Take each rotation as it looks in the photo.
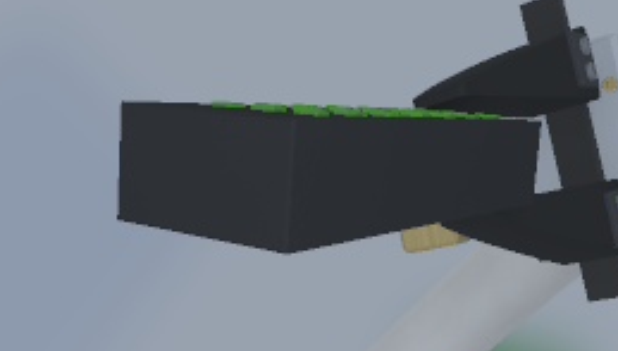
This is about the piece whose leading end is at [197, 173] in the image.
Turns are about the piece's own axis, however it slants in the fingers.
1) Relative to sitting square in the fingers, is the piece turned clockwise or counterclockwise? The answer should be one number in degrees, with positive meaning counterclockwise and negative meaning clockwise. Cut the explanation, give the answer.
-20
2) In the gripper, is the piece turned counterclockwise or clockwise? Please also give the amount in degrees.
Clockwise, 20°
